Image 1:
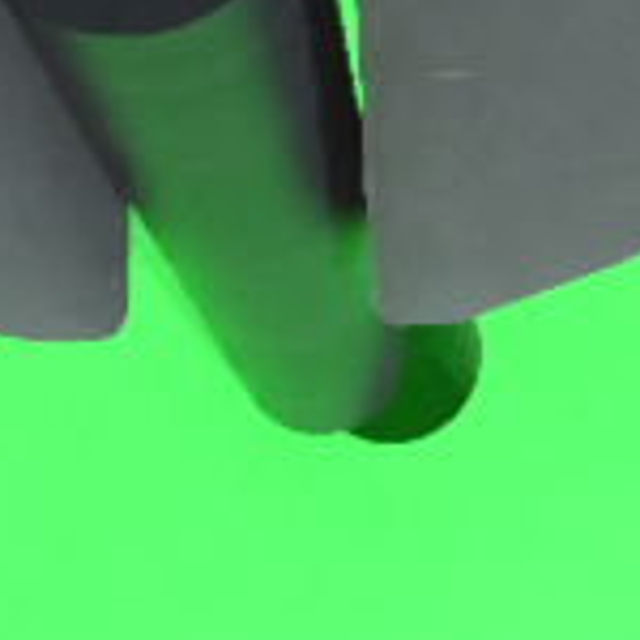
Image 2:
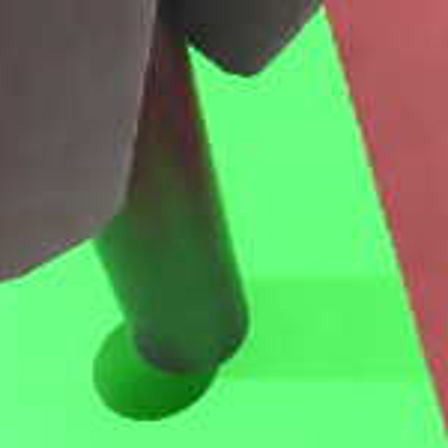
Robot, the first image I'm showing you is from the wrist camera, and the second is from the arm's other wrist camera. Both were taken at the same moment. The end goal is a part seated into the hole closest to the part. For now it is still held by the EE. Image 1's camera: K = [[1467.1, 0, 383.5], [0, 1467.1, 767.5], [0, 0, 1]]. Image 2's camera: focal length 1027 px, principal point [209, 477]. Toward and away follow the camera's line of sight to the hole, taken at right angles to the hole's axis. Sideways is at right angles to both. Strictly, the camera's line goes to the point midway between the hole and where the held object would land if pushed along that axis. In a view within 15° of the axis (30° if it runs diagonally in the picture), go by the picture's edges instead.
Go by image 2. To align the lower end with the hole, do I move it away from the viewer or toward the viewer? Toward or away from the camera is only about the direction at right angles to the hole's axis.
Toward

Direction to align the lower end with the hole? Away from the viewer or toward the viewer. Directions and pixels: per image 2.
Toward

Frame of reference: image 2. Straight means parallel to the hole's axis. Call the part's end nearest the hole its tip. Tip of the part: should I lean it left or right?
Right.

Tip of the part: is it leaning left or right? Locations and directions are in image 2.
Left.

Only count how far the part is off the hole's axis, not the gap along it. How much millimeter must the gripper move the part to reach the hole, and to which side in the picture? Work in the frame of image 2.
4.3 mm to the left

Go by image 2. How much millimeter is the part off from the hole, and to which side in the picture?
4.3 mm to the right

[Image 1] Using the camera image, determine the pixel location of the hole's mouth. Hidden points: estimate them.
[390, 352]

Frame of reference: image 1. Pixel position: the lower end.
[319, 352]

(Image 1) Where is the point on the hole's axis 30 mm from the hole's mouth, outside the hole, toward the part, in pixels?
[387, 186]

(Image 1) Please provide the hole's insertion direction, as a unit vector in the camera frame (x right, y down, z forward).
[0.01, -0.04, 1.00]

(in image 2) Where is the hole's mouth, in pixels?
[155, 362]

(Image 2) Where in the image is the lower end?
[190, 324]

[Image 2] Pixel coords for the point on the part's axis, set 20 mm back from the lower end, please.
[139, 164]

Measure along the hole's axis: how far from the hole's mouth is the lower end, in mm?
0.5 mm

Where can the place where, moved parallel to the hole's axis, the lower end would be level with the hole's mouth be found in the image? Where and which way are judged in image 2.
[191, 327]

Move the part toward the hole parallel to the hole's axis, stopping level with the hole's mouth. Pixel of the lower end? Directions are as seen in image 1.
[320, 354]
